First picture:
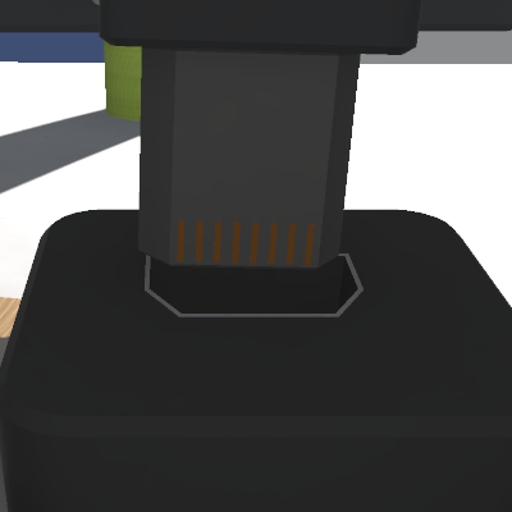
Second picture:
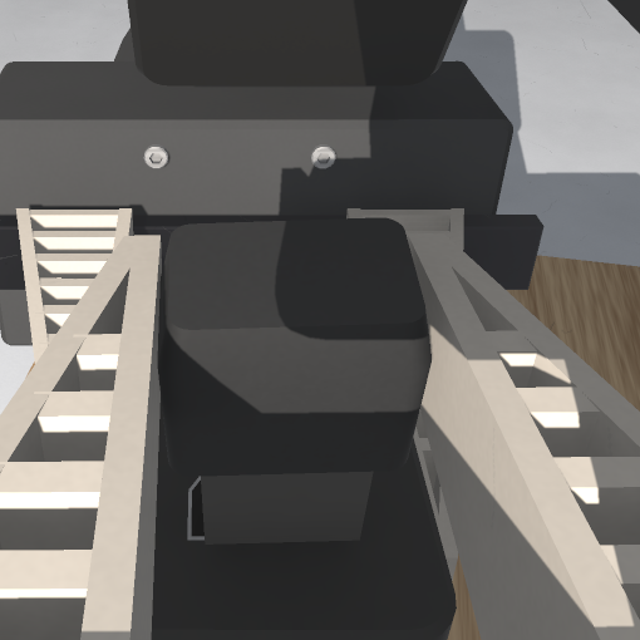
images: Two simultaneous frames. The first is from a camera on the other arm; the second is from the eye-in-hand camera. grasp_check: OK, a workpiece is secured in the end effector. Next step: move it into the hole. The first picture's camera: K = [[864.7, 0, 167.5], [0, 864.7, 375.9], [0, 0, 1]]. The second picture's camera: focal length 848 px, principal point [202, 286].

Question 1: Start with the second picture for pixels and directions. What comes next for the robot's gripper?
Tilt the workpiece's rear end 10° away from the camera, pivoting on its leading end. Shift the workpiece 1.6 mm left and 2.0 mm away from the camera. Then slide it straight in.
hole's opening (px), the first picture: [252, 283]
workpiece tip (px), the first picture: [237, 251]
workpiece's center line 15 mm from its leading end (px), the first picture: [248, 79]
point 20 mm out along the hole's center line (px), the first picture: [266, 54]
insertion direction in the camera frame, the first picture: [0.00, 0.84, 0.54]
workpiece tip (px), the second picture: [278, 500]
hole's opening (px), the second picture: [266, 498]
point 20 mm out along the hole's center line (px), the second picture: [273, 380]
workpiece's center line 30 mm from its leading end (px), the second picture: [287, 340]
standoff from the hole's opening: 2.1 mm
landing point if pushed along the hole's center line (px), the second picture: [277, 512]
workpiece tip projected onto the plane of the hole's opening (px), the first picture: [236, 272]
